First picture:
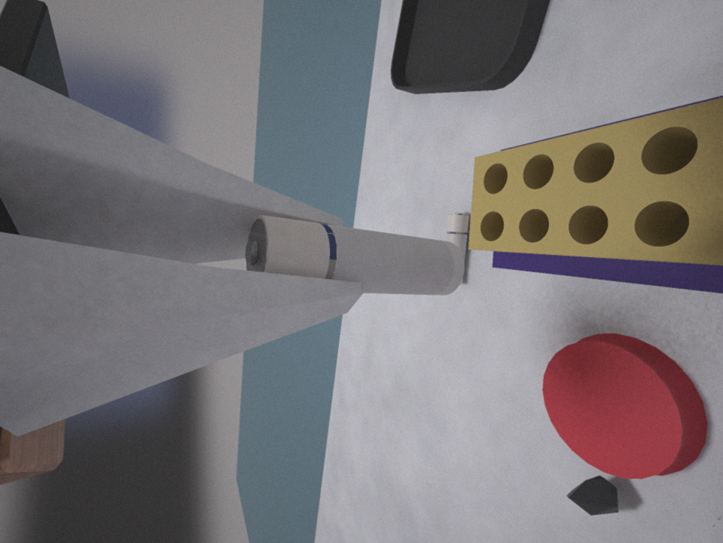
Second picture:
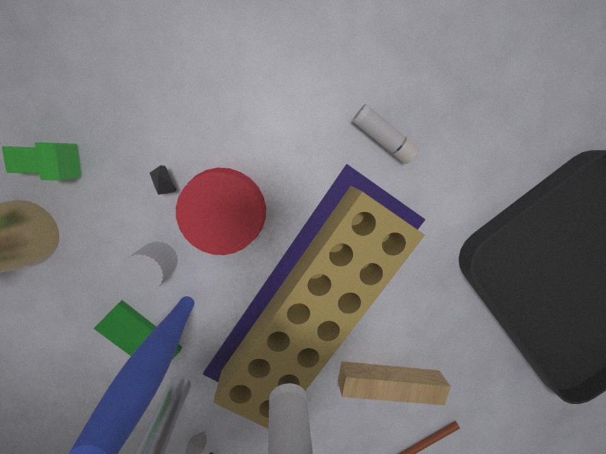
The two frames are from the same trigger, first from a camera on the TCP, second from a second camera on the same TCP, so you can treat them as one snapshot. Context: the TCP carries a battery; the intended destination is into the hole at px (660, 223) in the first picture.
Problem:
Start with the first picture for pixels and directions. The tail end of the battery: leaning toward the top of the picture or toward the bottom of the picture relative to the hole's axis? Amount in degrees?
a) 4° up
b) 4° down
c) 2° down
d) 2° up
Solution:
a
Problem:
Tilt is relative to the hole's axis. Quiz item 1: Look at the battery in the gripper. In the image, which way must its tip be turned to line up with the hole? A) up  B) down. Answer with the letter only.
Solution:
A
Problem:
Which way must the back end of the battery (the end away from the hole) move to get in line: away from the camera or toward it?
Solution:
Away from the camera
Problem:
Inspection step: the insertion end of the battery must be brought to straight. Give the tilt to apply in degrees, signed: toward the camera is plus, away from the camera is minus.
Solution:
4°
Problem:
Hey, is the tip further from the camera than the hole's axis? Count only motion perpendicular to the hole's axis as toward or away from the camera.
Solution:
yes
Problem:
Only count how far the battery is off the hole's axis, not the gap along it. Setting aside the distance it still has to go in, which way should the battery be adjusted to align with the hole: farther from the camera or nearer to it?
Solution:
Nearer
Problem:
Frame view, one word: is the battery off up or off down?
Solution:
down
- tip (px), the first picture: (444, 268)
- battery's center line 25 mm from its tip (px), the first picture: (365, 261)
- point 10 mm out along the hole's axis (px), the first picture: (645, 222)
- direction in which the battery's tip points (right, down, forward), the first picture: [0.85, 0.06, 0.53]
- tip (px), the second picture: (287, 397)
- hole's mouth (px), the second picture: (298, 313)
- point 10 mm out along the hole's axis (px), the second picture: (299, 321)
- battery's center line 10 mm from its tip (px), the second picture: (289, 421)
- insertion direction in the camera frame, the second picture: [-0.06, -0.23, 0.97]
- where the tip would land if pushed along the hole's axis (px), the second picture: (285, 291)
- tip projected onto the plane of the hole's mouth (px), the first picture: (627, 268)
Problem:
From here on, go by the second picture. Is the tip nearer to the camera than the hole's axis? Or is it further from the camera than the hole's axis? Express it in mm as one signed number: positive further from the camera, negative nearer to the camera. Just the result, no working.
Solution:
-17.2
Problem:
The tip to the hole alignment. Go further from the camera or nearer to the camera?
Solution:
further
